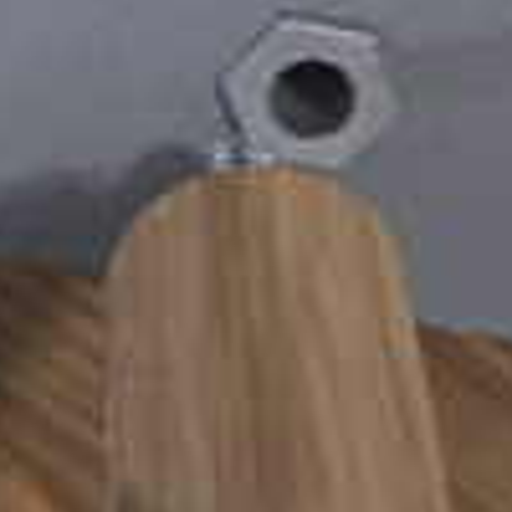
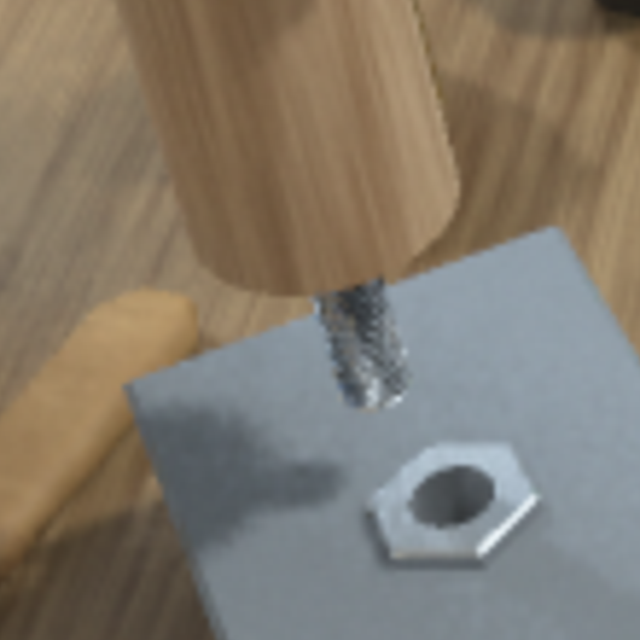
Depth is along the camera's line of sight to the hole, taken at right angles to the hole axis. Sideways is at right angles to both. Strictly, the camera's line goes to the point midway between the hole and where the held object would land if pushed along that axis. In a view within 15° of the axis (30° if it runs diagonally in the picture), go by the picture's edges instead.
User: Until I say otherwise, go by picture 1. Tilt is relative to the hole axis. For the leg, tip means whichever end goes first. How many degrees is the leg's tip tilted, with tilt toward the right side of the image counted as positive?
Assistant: -2°
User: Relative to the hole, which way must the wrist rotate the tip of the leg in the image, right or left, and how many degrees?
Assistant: Right, 2 degrees
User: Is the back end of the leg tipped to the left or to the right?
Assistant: right
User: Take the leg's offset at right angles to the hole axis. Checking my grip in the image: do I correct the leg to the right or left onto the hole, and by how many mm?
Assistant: Right, 6.2 mm
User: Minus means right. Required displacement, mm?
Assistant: -6.2 mm
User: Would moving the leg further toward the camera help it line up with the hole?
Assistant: Yes
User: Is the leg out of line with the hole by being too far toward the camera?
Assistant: No
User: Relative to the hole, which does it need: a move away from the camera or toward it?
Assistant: toward
